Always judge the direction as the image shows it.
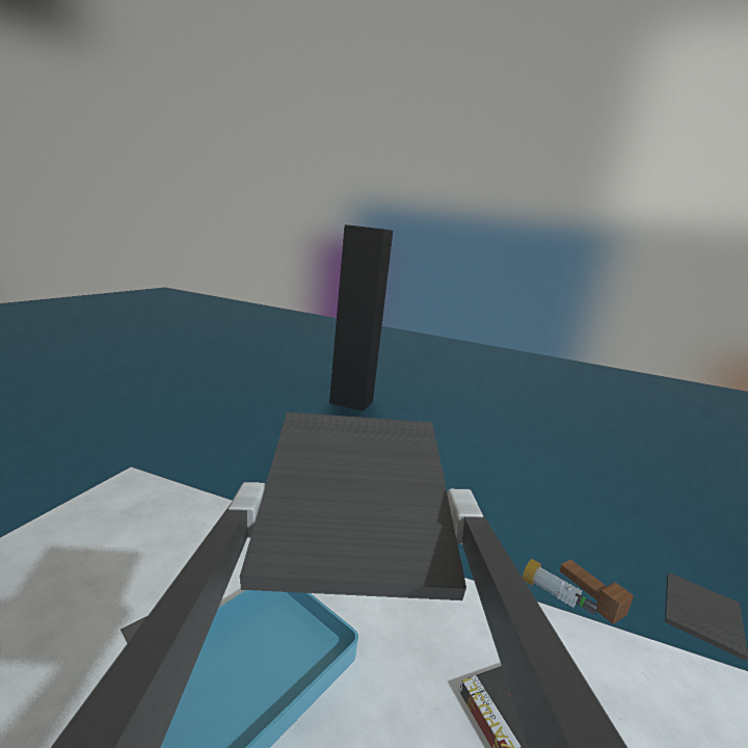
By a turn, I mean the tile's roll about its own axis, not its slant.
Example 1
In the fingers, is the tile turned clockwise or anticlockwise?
Clockwise

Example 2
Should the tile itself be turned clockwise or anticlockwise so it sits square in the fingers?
Anticlockwise
